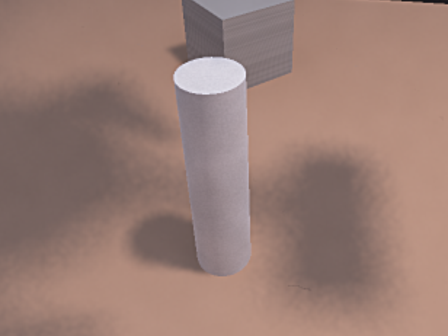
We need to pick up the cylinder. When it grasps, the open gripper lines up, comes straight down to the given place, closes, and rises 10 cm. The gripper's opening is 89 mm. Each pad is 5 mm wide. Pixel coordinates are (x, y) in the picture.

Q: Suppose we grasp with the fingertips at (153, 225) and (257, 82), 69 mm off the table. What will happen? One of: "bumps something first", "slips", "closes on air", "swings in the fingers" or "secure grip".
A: secure grip
